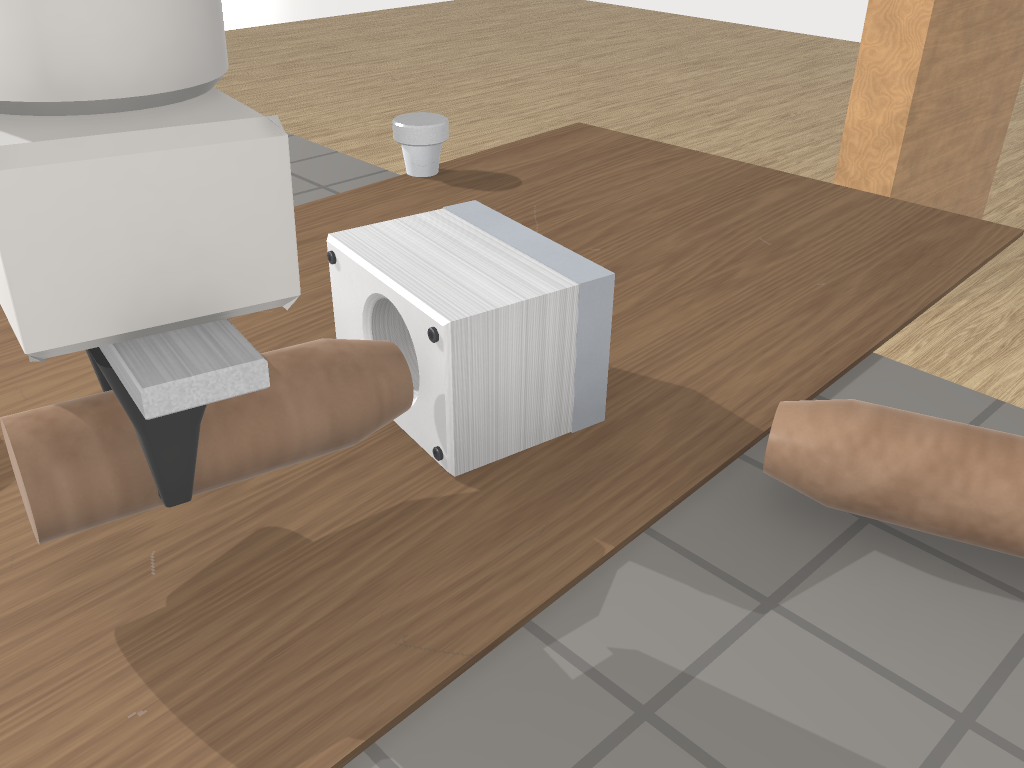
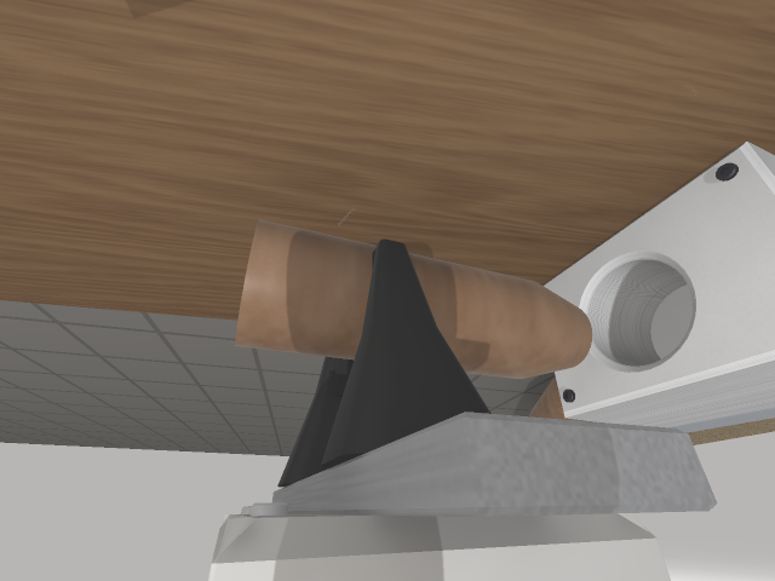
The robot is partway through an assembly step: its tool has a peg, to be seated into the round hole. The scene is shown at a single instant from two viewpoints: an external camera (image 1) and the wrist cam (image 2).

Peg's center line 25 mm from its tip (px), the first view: [309, 400]
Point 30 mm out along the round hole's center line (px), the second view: [542, 288]
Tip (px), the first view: [395, 376]
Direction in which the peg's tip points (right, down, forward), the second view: [0.93, 0.17, 0.31]
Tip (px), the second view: [565, 336]

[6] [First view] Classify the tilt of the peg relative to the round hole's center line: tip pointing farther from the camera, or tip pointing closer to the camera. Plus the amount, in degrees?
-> 1° farther

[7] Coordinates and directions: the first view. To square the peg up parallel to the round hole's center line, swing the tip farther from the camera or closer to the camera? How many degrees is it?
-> 1° closer
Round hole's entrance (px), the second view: [628, 310]
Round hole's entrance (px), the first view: [389, 351]
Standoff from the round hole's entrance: 7 mm
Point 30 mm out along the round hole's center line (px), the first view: [292, 380]

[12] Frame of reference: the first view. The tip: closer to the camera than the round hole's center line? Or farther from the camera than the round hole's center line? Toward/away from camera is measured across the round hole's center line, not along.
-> Closer
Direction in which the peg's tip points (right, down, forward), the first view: [0.83, -0.25, 0.50]
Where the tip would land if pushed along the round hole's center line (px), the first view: [418, 369]
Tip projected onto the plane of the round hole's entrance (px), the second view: [582, 340]
